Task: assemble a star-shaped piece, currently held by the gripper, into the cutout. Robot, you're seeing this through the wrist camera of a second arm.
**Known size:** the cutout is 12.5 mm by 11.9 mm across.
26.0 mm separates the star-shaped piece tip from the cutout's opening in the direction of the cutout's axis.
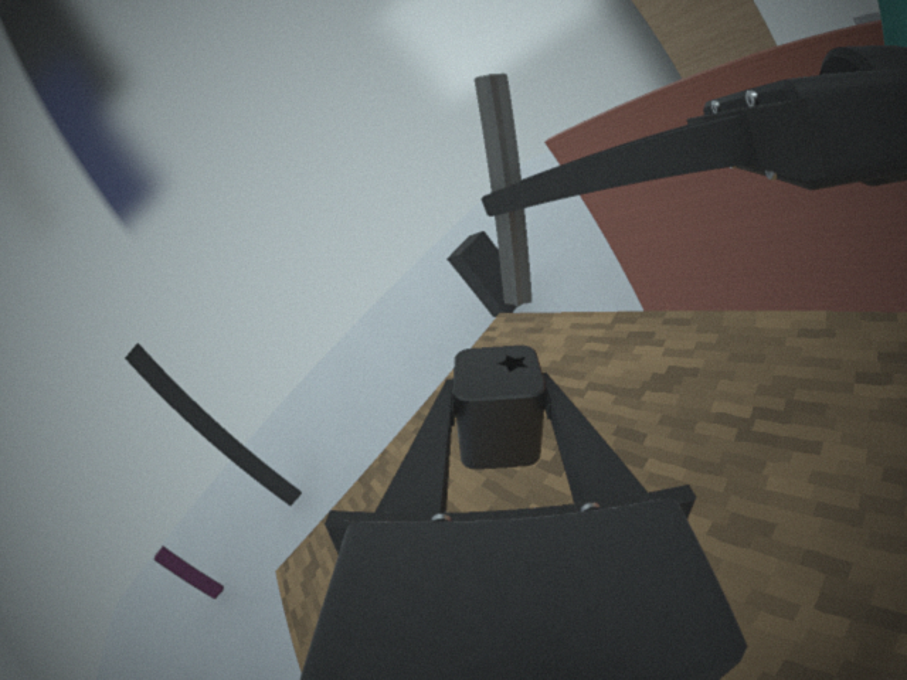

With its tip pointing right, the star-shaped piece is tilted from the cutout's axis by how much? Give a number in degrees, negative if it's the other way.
3
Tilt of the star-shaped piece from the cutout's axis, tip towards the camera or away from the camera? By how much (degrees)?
away, 3°
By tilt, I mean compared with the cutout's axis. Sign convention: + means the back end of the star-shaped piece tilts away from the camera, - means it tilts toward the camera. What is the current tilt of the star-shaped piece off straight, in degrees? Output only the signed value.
-3
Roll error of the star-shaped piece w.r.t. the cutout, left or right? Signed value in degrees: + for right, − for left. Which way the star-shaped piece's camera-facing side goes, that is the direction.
8
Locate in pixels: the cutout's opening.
(513, 362)
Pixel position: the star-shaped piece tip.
(518, 301)
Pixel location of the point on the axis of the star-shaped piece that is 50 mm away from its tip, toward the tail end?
(503, 161)
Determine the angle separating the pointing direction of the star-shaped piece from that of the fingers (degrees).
74°
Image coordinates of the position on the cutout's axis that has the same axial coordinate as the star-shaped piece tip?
(512, 302)
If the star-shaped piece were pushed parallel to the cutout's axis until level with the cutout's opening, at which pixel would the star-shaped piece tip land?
(519, 362)
